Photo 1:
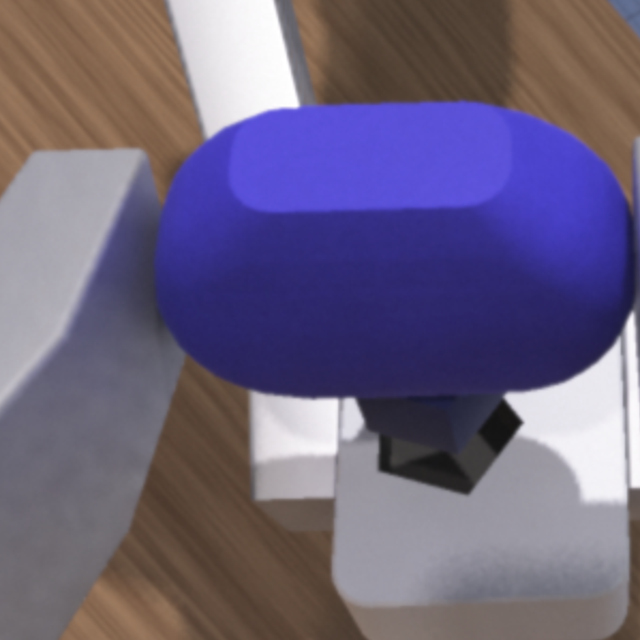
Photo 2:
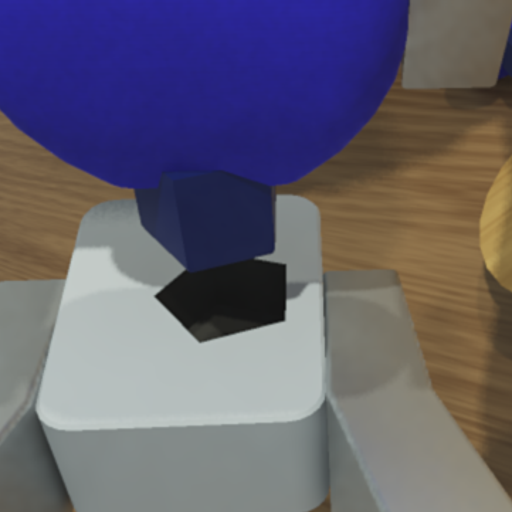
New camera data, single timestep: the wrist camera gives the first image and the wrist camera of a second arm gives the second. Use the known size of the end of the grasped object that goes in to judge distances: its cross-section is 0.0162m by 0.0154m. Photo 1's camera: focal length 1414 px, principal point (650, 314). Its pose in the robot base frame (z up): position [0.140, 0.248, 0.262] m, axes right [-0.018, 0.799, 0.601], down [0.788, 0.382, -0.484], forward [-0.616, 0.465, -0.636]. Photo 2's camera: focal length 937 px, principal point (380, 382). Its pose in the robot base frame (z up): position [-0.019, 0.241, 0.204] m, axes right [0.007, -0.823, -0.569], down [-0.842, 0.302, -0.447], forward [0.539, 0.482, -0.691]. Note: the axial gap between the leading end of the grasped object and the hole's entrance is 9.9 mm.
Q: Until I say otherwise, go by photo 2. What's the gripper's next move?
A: It's lined up and straight, so guide it straight in.
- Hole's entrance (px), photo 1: (444, 425)
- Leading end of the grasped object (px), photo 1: (436, 388)
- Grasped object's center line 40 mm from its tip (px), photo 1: (379, 183)
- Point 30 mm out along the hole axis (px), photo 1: (411, 298)
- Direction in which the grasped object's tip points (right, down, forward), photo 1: [-0.02, 0.46, 0.89]
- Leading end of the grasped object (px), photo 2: (216, 229)
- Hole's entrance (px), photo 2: (227, 293)
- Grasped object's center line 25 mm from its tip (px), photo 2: (188, 20)
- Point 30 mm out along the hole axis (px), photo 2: (195, 68)
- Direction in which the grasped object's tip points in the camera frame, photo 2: [-0.02, 0.68, 0.73]
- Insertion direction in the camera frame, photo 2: [-0.01, 0.68, 0.73]
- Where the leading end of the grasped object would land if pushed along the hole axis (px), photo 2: (225, 293)
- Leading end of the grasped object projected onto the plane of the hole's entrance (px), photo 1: (445, 425)
